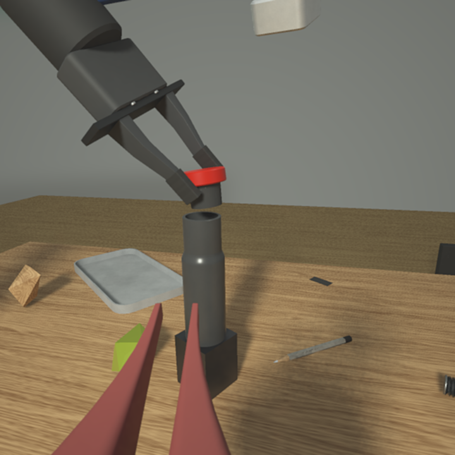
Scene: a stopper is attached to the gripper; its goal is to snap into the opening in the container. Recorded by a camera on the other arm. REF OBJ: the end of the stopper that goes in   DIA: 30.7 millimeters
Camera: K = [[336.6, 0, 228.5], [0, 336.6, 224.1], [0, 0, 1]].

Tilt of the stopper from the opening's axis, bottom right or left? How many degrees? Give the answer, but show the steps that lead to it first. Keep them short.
Bottom at (206, 205)
30 mm back along its center line: (201, 173)
If it were straight, that would be at (205, 173)
The difference has a component of 4.1 px left
At about 1.12 px/mm, that's 4.1 / 1.12 = 3.7 mm
Its top leans asin(3.7 / 30) = 7° that way, so its bottom points right
Answer: 7° right
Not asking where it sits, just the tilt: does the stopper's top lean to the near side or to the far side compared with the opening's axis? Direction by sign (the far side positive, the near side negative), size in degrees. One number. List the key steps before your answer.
If it were straight, the stopper would be seen about 77° from end-on
It's seen about 81° from end-on
Its top leans 81 - 77 = 4° to the far side, so its bottom points to the near side
Answer: 4
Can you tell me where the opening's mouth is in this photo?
(201, 215)
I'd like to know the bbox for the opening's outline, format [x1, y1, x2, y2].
[185, 211, 218, 220]
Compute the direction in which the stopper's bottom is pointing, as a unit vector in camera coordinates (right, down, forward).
[0.14, 0.97, 0.21]
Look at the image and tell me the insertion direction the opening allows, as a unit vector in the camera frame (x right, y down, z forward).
[0.01, 0.96, 0.27]
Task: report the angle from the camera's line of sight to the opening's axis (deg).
76
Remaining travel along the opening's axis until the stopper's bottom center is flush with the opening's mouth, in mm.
11.7 mm
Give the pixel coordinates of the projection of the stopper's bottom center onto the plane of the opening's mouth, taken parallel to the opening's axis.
(207, 218)
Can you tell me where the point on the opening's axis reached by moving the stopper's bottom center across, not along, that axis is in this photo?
(201, 203)
